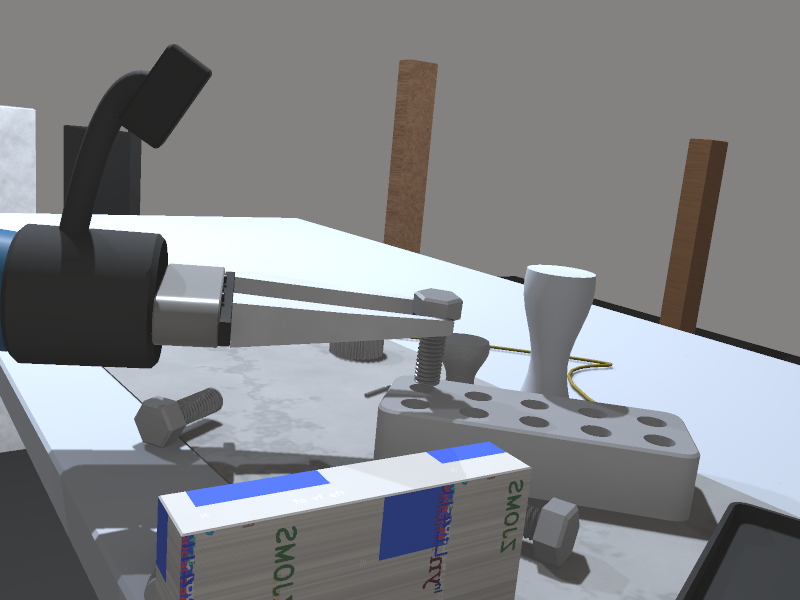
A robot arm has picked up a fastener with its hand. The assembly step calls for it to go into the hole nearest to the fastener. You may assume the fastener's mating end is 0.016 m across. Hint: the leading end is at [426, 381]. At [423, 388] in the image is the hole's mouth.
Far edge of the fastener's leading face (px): [427, 376]
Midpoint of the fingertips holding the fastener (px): [446, 318]
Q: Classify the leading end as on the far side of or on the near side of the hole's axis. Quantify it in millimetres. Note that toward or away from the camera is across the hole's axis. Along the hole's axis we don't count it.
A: 1.2 mm to the near side
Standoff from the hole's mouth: 4.9 mm
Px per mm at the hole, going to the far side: 0.5
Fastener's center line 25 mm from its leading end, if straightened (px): [430, 341]
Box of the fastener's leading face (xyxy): [414, 376, 438, 386]
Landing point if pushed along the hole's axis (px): [425, 389]
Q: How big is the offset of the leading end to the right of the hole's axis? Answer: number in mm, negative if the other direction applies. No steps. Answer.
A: +1.6
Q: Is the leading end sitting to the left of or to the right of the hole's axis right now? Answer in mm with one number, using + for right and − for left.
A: +1.6
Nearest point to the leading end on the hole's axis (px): [424, 380]
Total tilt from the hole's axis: 5°
